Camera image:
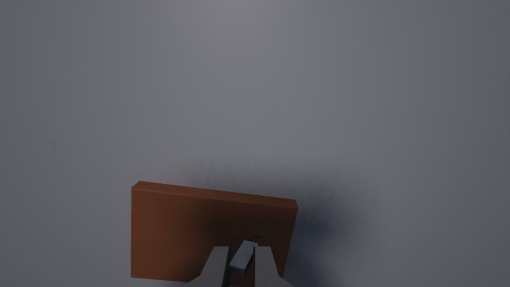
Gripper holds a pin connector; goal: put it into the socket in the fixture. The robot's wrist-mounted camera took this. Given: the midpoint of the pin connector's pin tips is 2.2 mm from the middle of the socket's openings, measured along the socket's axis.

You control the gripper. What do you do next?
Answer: Tilt the pin connector's rear end 21 degrees right and 5 degrees away from the camera, pivoting on its tip. Roll it 9 degrees clockwise, as seen from its rear end. Move the pin connector 1 mm right and 2 mm away from the camera. Then push it straight in.
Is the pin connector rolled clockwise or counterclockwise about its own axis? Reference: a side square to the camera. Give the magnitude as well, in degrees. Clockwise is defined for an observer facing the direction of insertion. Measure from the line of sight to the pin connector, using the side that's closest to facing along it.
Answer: Hard to tell from this view: probably between 0 degrees and 38 degrees counterclockwise. A closer look or another angle would help.
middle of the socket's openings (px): [258, 236]
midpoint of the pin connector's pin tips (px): [256, 236]
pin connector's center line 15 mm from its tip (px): [242, 259]
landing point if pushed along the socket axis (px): [255, 232]
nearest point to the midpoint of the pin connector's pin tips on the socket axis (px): [259, 240]
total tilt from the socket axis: 21 degrees
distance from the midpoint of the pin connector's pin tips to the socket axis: 3 mm
